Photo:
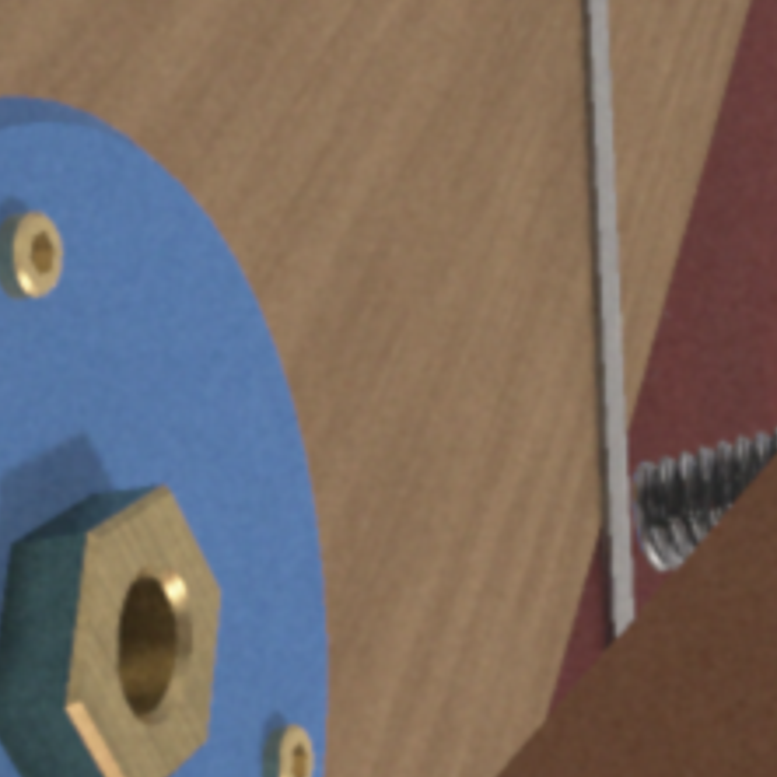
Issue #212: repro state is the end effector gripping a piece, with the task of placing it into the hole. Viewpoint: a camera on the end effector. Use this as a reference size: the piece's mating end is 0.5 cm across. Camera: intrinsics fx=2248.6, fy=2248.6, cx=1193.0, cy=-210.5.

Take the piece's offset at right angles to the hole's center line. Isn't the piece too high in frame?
Yes
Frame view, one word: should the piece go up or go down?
down
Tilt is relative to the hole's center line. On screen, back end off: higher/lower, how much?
Higher, 6°
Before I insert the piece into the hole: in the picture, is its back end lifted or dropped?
Lifted
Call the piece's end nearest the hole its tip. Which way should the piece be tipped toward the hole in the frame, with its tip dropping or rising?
rising
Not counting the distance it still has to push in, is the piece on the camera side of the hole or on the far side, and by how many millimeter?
On the camera side, 3.0 mm.
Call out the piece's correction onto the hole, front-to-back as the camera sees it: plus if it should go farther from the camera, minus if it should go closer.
+3.0 mm
